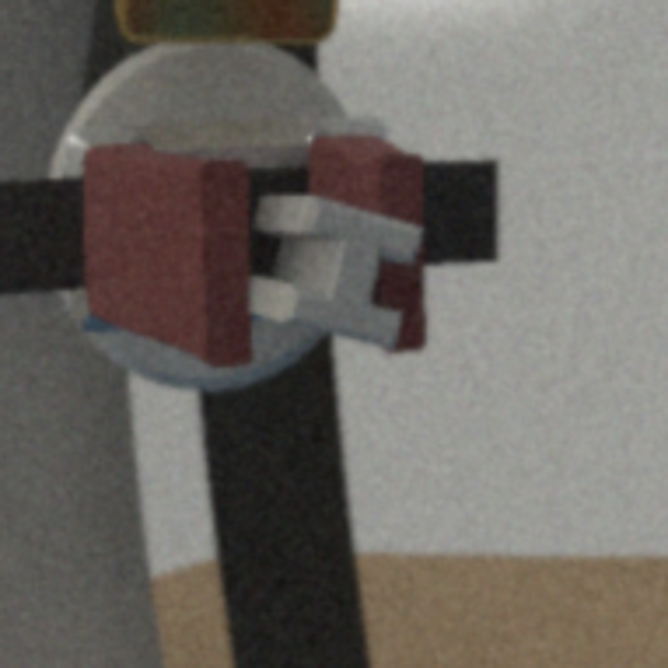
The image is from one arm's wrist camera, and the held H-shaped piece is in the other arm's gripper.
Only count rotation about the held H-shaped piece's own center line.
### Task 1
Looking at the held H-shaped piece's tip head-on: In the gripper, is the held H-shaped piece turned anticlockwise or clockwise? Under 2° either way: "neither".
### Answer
Clockwise
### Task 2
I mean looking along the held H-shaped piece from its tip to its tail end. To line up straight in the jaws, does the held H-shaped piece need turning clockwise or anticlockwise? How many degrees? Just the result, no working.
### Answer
Anticlockwise, 17°
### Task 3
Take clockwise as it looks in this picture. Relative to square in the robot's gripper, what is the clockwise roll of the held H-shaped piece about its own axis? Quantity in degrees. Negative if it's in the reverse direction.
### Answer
+17
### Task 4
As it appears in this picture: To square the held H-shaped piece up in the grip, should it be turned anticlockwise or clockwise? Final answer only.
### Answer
Anticlockwise
